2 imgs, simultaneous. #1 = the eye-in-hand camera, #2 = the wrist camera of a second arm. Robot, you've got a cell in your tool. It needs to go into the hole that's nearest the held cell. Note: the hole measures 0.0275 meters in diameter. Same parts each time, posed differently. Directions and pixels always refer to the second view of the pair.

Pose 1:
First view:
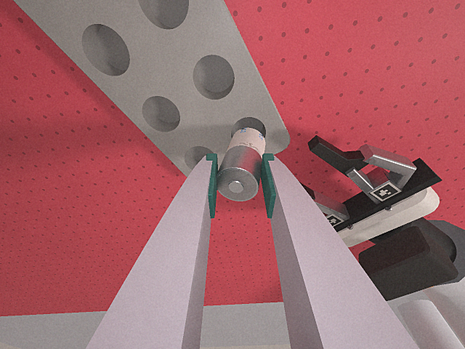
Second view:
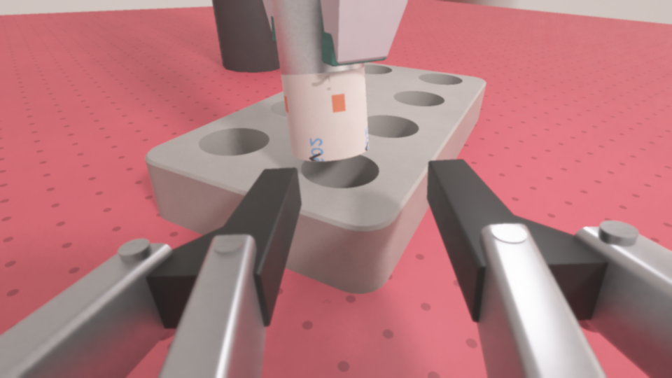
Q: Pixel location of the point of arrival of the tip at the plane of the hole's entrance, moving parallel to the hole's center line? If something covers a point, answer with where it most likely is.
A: [329, 170]

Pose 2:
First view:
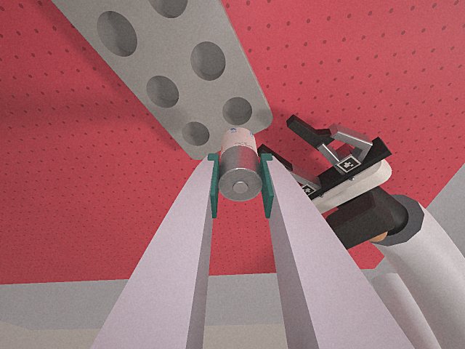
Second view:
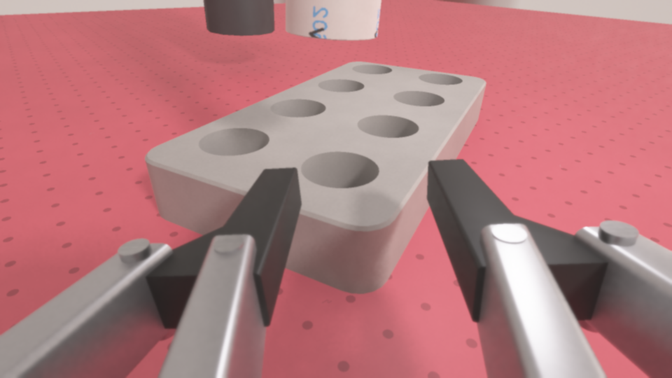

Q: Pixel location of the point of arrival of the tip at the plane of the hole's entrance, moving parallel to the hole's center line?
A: [329, 171]
